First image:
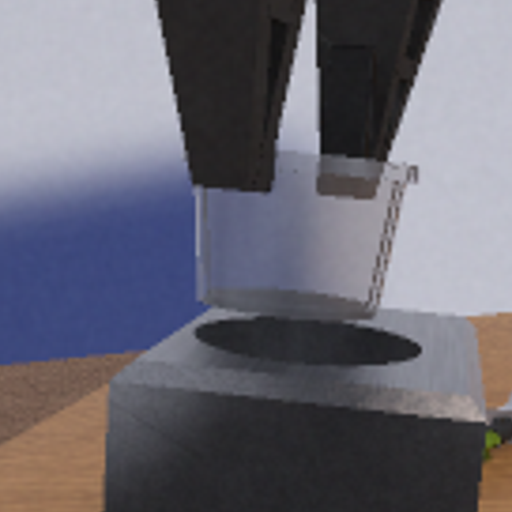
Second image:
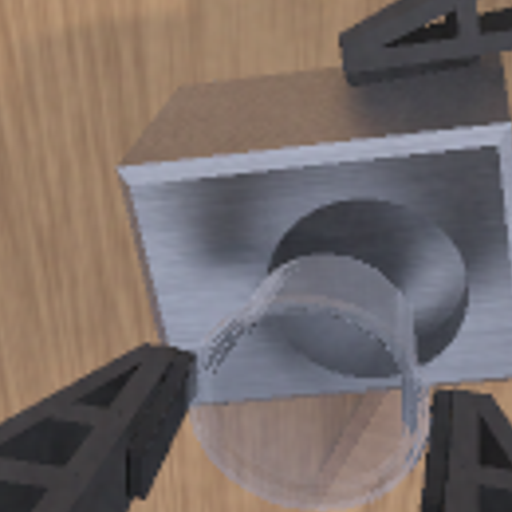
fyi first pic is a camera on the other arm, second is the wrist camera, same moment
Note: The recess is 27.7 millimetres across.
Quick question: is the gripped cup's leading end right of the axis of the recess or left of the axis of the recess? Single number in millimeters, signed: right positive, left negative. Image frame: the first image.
-2.9
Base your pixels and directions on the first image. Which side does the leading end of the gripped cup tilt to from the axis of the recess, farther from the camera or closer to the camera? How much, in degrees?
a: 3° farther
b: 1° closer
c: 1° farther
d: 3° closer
d
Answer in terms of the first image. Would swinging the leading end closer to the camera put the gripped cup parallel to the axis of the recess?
no
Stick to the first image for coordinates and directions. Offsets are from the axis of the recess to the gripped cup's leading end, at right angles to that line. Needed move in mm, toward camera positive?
5.7 mm
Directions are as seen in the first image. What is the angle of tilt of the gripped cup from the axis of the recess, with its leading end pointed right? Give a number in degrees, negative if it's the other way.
-1
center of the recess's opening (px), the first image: (308, 339)
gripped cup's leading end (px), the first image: (288, 306)
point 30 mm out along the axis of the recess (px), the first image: (329, 87)
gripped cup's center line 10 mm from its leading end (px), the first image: (295, 227)
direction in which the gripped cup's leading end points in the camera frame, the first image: [-0.10, 0.99, 0.13]
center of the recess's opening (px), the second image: (366, 291)
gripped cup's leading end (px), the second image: (331, 329)
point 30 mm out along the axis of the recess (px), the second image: (346, 424)
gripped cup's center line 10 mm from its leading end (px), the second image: (319, 369)
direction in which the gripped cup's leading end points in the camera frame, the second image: [0.12, -0.37, 0.92]
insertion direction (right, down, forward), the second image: [0.08, -0.37, 0.93]
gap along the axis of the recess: 2.8 mm
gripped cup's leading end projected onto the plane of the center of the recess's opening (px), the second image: (333, 318)
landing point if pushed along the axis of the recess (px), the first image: (286, 328)
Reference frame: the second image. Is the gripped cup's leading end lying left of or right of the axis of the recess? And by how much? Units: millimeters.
3.9 mm left
